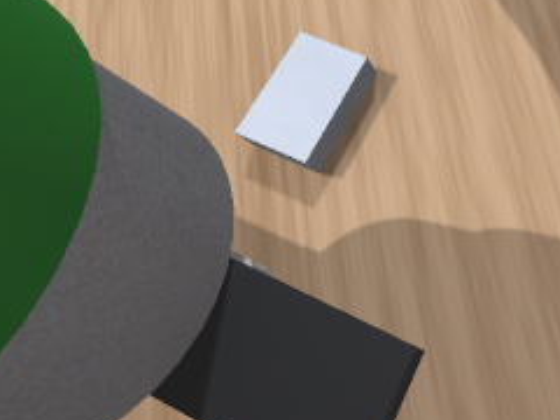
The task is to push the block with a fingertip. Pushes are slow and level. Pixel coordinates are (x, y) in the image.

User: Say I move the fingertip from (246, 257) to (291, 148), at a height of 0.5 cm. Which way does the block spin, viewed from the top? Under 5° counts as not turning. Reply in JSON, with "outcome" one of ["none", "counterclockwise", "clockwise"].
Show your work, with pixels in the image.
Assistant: In the image, it goes mostly up.
The center of mass is at (309, 100).
The push's line passes through the center of mass.
Pushing up, through the center of mass, slides it with almost no turn.
Answer: {"outcome": "none"}
